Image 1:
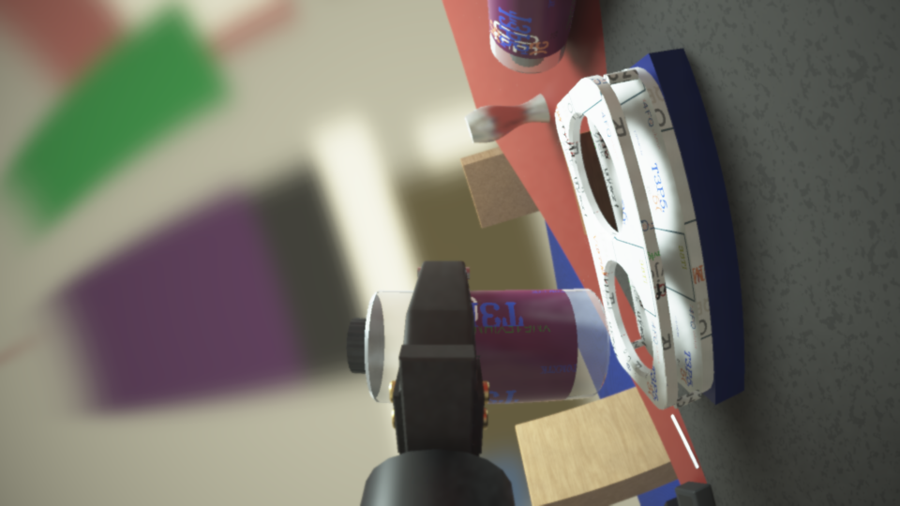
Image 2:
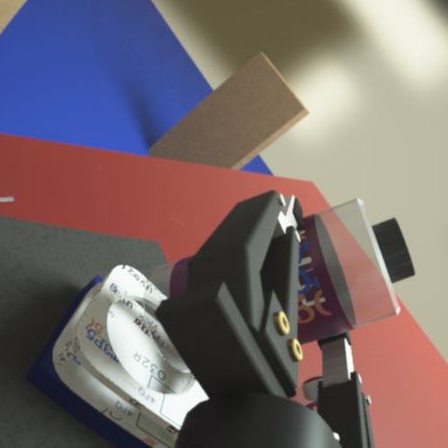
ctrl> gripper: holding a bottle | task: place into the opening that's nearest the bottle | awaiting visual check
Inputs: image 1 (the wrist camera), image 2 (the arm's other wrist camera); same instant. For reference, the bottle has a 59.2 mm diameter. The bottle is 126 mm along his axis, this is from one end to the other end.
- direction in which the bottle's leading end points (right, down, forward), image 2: [-0.94, 0.34, 0.09]
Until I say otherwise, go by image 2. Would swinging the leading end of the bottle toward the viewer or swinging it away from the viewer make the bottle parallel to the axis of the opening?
away
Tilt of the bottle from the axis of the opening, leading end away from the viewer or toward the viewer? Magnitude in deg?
4 degrees toward
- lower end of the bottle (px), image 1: [590, 343]
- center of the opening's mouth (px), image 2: [154, 341]
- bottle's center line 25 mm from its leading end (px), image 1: [546, 345]
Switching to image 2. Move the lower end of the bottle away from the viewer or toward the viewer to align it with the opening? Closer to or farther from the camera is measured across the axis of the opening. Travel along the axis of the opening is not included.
away
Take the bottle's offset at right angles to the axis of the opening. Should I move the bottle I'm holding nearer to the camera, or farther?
I should move it farther.
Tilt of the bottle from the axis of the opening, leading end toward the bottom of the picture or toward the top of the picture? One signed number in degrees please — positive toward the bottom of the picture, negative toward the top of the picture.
-17
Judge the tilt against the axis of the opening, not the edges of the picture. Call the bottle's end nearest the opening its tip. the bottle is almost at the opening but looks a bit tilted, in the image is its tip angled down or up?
its tip is angled up.
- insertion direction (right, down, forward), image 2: [-0.79, 0.61, 0.13]
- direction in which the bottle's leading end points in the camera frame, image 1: [1.00, 0.00, 0.00]
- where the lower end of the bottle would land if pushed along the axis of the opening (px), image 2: [146, 339]
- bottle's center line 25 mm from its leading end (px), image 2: [213, 308]
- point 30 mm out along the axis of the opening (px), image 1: [576, 336]
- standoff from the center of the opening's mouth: 24.1 mm
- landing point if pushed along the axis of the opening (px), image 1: [630, 329]
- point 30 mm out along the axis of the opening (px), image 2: [189, 317]
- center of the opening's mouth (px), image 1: [626, 319]
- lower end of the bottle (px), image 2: [173, 319]
